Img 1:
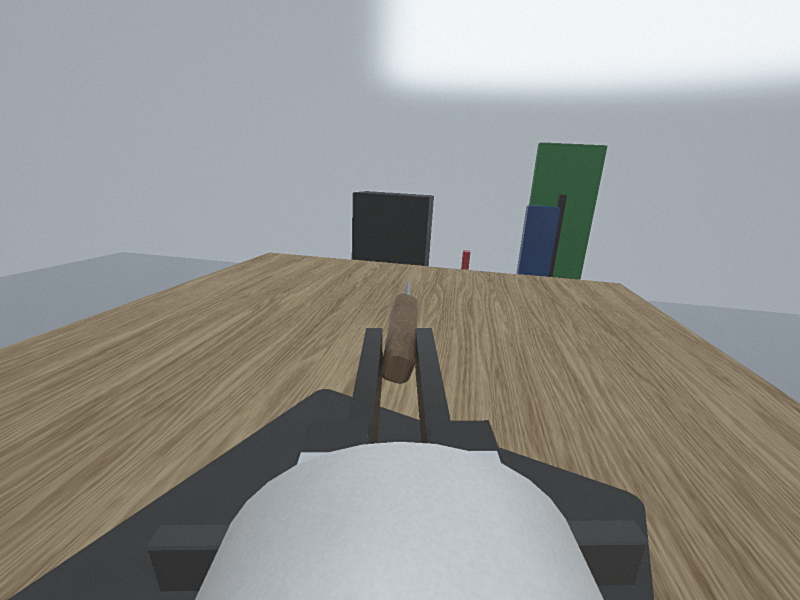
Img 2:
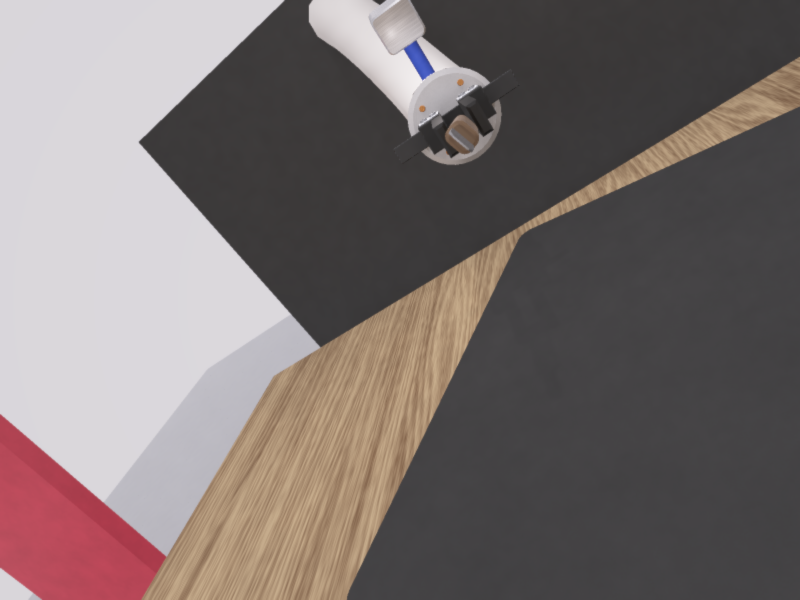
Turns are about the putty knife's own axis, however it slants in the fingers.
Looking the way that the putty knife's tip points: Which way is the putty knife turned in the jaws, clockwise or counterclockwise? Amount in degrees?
18.4° clockwise
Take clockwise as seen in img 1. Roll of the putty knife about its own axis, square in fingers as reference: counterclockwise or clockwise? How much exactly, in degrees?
18.4° clockwise
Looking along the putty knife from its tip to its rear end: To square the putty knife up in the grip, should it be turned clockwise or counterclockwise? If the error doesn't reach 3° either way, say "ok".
Clockwise
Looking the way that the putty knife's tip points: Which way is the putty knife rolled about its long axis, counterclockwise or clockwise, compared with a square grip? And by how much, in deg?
18.4° clockwise
